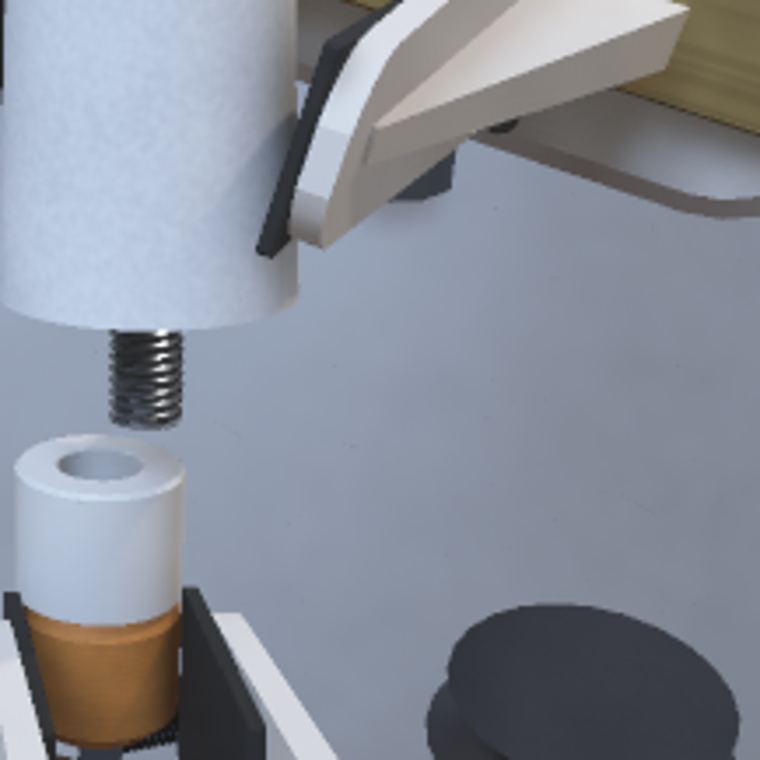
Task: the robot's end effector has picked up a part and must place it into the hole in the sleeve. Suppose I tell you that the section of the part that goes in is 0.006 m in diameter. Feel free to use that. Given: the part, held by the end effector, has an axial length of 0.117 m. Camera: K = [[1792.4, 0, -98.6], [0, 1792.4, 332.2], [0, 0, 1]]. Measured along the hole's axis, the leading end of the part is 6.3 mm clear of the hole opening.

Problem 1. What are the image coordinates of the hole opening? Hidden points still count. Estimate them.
(99, 463)

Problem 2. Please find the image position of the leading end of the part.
(145, 420)

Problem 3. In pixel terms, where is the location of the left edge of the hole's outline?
(57, 462)

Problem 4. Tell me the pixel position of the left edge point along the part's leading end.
(108, 419)

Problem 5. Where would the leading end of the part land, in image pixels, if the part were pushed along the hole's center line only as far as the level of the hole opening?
(143, 493)

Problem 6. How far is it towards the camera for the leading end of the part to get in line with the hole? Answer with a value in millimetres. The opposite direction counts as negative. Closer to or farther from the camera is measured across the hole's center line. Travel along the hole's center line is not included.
-6.2

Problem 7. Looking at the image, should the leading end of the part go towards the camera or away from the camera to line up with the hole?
away

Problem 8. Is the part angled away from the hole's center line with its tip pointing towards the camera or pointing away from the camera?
towards
